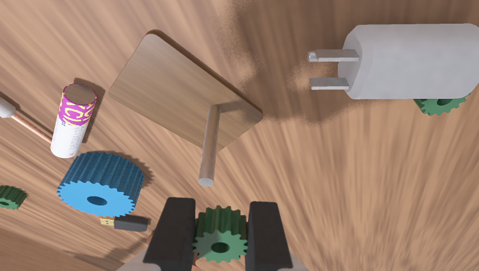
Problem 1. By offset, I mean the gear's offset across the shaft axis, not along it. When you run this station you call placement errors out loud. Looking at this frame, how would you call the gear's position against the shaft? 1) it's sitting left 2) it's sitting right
2
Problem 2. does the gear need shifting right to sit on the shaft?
no
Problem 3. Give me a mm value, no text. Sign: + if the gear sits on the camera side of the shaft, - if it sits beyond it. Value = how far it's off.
-5.7
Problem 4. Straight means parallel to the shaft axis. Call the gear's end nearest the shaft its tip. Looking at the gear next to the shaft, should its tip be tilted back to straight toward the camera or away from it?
Its tip should be tilted back toward the camera.
